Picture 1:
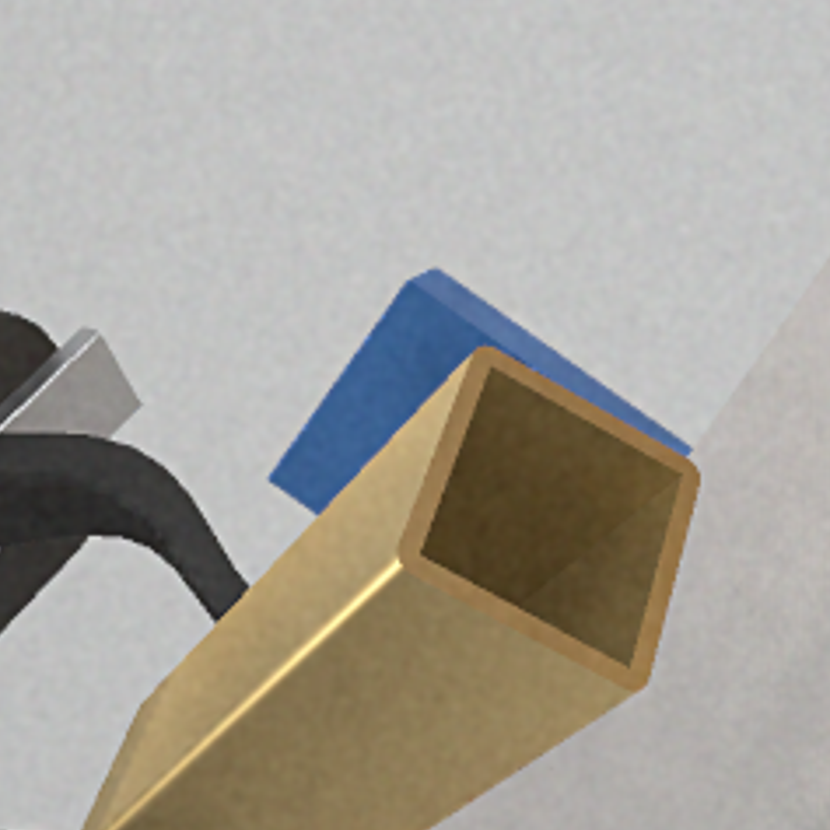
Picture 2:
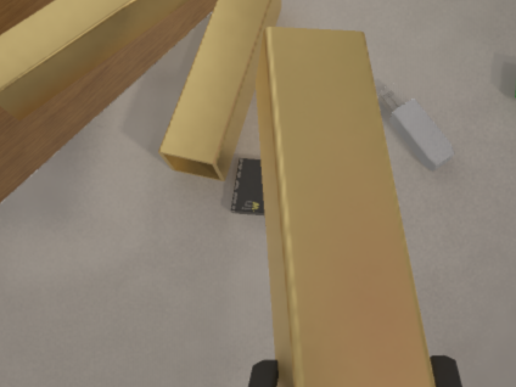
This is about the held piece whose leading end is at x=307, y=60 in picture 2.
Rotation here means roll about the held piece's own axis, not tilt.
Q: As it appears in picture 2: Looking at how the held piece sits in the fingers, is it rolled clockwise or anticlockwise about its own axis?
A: clockwise
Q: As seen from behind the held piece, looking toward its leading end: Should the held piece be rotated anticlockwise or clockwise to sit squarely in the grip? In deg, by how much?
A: 15° anticlockwise
